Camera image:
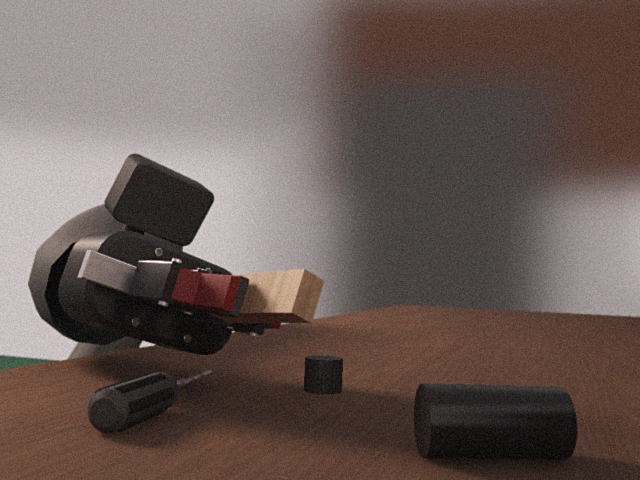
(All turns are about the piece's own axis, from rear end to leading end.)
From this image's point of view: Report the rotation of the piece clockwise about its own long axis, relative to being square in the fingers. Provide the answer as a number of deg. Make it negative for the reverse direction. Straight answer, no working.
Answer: 6

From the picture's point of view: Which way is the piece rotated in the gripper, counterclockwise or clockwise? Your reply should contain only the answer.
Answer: Clockwise
